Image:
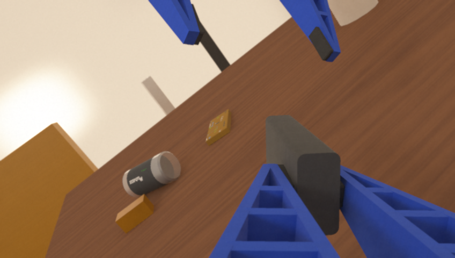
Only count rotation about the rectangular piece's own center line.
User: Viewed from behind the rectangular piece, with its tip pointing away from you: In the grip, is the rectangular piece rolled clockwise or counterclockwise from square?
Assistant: Counterclockwise

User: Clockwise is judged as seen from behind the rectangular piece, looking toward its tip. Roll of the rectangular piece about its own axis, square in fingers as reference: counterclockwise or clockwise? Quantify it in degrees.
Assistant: Counterclockwise, 4°

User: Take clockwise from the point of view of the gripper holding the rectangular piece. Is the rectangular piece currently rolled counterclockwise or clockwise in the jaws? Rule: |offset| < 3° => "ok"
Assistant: Counterclockwise

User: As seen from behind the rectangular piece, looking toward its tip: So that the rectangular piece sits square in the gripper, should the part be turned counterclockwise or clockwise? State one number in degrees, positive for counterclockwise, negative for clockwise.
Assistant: -4
